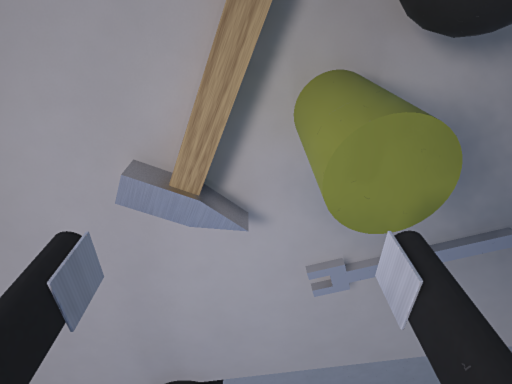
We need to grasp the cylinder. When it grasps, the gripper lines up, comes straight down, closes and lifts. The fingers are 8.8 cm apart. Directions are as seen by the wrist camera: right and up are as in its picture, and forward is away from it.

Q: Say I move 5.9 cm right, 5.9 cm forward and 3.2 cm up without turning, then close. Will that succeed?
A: Yes.

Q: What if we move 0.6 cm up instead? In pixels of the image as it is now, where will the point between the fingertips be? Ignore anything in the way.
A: [240, 236]

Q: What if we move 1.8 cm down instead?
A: [240, 312]
